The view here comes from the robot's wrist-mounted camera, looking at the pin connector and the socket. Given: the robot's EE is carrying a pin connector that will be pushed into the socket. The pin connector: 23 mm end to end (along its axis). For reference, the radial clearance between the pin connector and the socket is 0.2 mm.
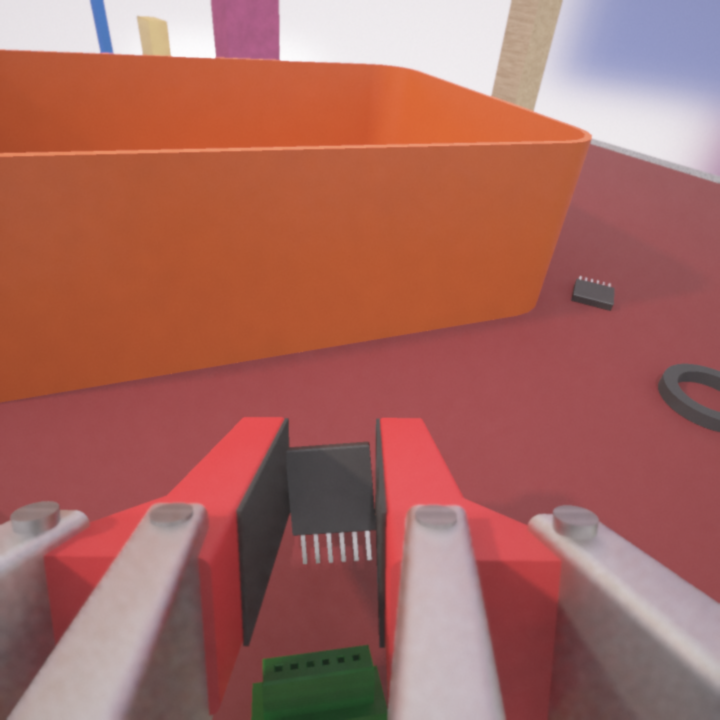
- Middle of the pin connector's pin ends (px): (337, 561)
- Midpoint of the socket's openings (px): (317, 662)
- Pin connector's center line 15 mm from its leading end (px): (331, 486)
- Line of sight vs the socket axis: 44°
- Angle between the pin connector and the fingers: 98°
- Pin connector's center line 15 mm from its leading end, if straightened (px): (337, 492)
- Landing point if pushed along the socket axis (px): (337, 584)

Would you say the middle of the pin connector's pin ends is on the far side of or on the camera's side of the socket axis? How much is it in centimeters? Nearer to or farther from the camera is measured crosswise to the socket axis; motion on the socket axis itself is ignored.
1.85 cm to the far side

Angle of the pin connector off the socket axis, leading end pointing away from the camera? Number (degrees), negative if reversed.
-12

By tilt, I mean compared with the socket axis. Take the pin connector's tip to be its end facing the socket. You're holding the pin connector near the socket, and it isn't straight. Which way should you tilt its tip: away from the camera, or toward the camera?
away

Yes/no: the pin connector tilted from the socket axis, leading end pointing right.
Yes

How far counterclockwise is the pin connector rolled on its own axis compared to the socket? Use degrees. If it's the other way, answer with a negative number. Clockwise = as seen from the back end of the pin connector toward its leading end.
-11

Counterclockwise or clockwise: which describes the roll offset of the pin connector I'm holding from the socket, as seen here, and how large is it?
Clockwise, 11°.
